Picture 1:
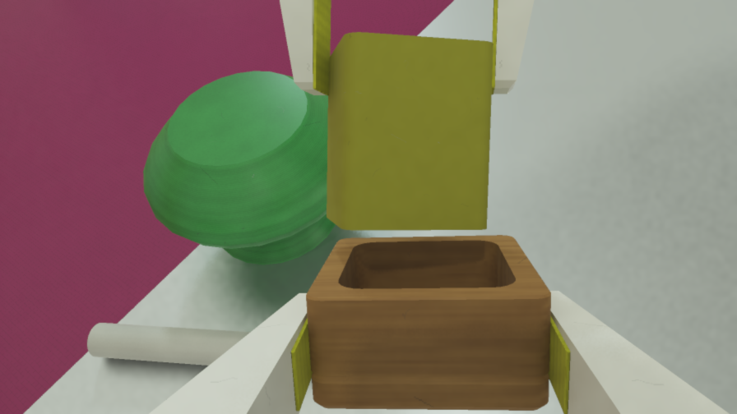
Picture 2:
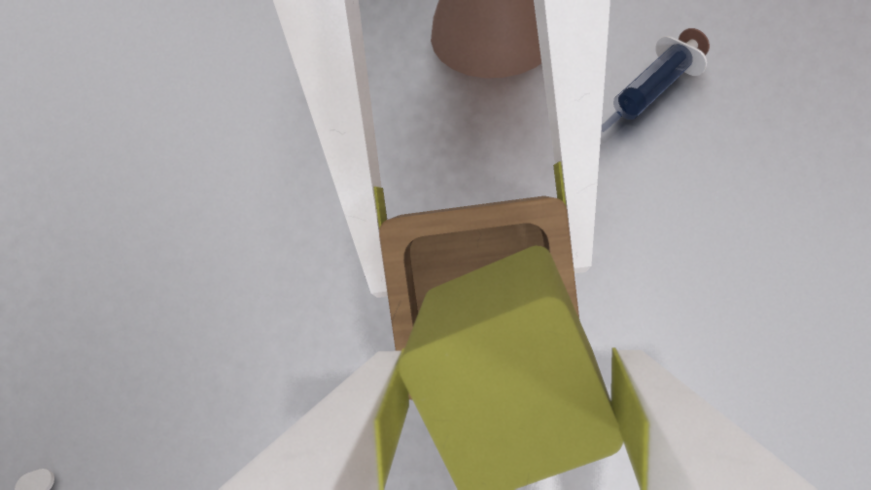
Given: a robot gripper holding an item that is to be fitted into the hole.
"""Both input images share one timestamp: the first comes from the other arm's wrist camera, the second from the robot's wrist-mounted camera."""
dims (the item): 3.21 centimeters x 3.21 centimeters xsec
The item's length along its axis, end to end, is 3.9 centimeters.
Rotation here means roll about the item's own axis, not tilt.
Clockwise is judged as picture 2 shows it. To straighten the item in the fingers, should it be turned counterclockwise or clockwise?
Clockwise
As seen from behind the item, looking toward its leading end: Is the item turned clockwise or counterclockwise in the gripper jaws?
Counterclockwise
